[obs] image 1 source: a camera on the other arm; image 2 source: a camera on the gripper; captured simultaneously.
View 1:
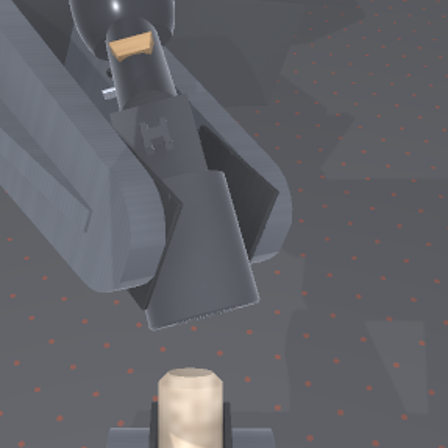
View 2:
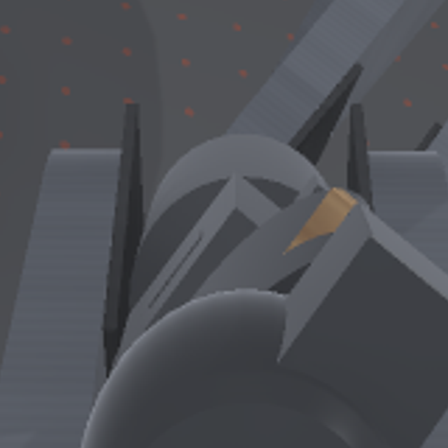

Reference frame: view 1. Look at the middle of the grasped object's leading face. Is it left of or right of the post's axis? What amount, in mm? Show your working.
Leading end at [205, 316], post at [190, 372]
Gap along the axis ≈ 6.3 mm
Pushed straight on, it lands at [205, 371]
Its miss has a component of 15.1 px right
Scale that way ≈ 8.66 px/mm
Offset = 15.1 / 8.66 = 1.7 mm
Answer: 1.7 mm right

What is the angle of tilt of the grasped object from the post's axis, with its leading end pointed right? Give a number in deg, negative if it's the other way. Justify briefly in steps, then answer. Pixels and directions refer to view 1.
Leading end at [205, 316]
30 mm back along its center line: [143, 81]
If it were straight, that would be at [204, 63]
The difference has a component of 62.5 px left
At about 8.13 px/mm, that's 62.5 / 8.13 = 7.7 mm
Its back end leans asin(7.7 / 30) = 15° that way, so its leading end points right
Answer: +15

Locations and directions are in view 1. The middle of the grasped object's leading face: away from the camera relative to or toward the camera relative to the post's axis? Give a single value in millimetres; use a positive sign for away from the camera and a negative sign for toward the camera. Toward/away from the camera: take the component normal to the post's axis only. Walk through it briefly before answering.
Leading end at [205, 316], post at [190, 372]
Gap along the axis ≈ 6.3 mm
Pushed straight on, it lands at [205, 371]
Its miss has a component of 0.8 px away from the camera
Scale that way ≈ 1.7 px/mm
Offset = 0.8 / 1.7 = 0.5 mm
Answer: +0.5

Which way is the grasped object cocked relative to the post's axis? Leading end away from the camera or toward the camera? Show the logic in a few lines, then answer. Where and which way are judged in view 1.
If it were straight, the grasped object would be seen about 83° from end-on
It's seen about 91° from end-on
Its back end leans 91 - 83 = 8° away from the camera, so its leading end points toward the camera
Answer: toward
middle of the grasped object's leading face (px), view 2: [243, 233]
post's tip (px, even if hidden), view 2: [276, 248]
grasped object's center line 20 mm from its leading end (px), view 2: [245, 321]
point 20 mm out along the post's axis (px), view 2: [244, 234]
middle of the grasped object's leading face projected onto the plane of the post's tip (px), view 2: [253, 238]

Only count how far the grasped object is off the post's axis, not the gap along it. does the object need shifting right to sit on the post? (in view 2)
yes

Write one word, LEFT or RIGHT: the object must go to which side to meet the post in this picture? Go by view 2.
RIGHT
